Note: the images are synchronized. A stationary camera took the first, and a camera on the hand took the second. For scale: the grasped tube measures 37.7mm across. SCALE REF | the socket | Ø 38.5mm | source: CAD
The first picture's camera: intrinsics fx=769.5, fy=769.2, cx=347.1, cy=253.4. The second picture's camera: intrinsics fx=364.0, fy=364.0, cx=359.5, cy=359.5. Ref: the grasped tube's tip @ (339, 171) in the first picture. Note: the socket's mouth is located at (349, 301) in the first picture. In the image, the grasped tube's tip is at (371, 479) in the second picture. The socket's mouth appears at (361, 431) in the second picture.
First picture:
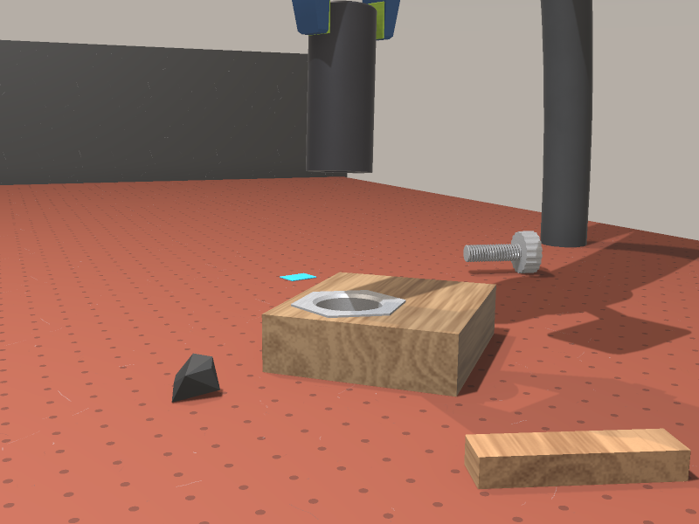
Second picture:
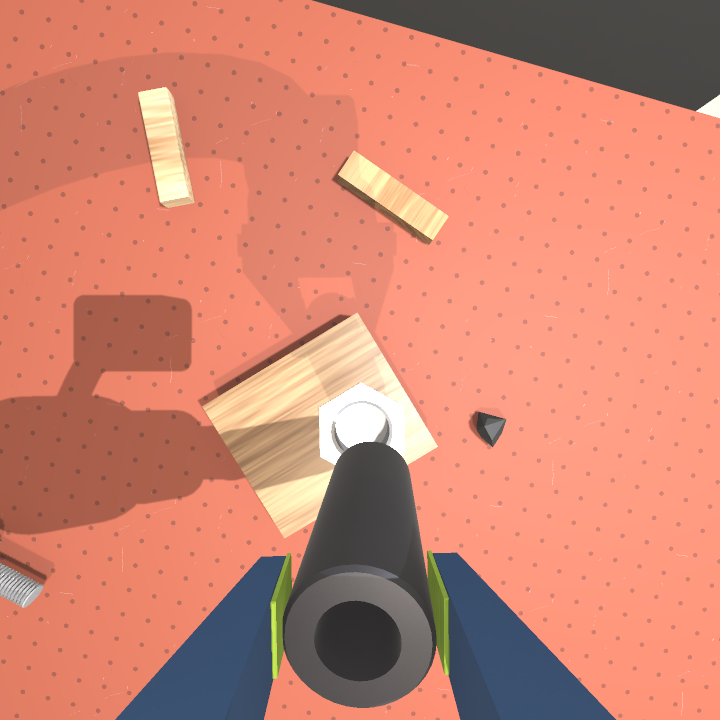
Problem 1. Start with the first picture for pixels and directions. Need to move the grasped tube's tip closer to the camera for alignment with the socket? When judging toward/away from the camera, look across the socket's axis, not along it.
Yes
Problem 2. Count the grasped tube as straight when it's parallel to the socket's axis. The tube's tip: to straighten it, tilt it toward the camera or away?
Away, by 6°.
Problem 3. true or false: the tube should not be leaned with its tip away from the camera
false
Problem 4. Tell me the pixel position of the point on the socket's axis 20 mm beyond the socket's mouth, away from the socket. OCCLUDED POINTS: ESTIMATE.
(349, 268)
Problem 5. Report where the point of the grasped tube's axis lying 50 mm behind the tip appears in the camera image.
(341, 81)
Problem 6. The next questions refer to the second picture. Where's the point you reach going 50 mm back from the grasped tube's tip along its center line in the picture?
(366, 540)
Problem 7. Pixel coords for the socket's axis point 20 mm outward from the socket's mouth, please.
(362, 438)
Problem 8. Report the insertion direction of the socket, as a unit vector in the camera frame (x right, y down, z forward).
[-0.01, -0.03, 1.00]
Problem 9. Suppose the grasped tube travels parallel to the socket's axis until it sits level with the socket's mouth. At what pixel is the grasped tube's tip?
(366, 440)
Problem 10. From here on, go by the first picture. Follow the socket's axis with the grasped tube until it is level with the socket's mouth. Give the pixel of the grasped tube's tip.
(338, 300)
